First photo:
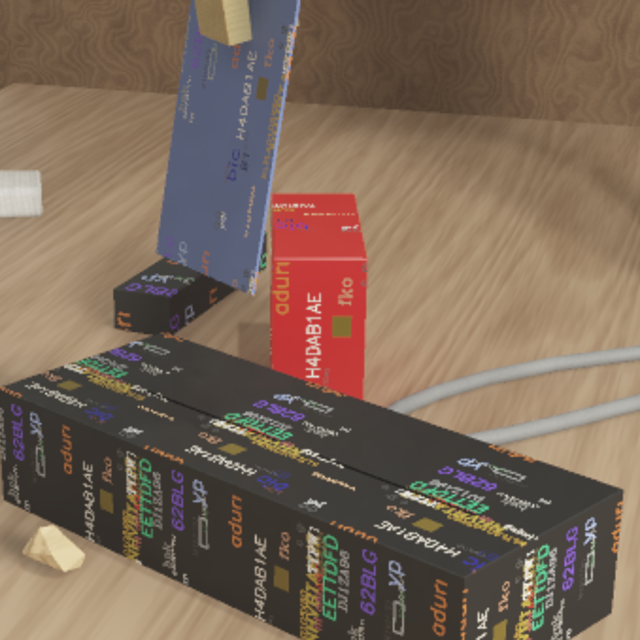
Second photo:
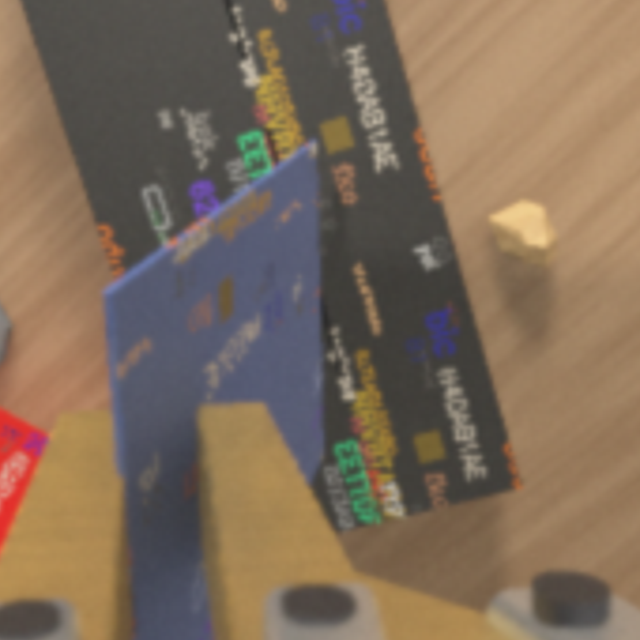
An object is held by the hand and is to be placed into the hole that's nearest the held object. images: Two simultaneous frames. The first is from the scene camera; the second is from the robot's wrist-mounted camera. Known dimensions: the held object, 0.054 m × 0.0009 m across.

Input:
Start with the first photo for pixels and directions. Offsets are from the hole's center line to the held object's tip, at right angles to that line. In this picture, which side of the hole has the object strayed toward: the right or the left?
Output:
It has strayed toward the left.
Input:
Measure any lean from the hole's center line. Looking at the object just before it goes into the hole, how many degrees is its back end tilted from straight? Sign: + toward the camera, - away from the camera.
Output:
-8°
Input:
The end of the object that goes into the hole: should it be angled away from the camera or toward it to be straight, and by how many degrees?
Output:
Away from the camera, 8°
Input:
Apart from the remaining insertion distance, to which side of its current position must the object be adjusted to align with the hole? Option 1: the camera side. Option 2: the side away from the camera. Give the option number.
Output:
2
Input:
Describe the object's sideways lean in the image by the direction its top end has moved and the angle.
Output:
Right, 9°
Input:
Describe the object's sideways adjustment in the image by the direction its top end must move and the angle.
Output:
Left, 9°
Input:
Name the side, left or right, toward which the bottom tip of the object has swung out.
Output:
left
